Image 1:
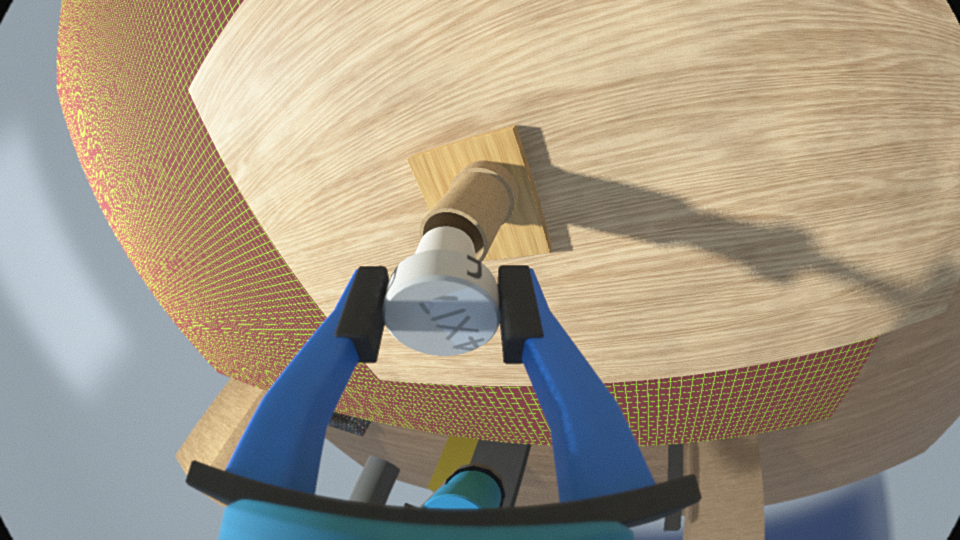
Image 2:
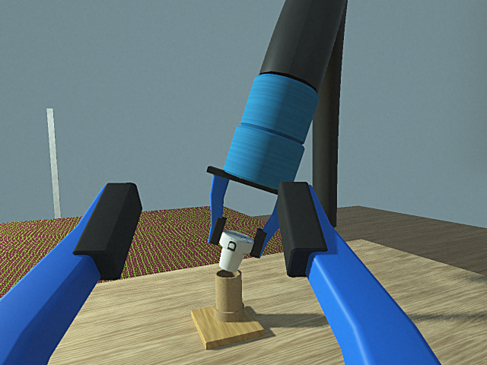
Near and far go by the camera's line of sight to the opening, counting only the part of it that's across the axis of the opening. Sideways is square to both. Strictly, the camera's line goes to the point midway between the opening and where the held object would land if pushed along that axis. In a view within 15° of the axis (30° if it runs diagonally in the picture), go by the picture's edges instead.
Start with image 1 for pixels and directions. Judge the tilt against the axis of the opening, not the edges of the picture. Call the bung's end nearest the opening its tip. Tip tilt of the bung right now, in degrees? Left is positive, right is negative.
+17°
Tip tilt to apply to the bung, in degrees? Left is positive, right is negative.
-17°
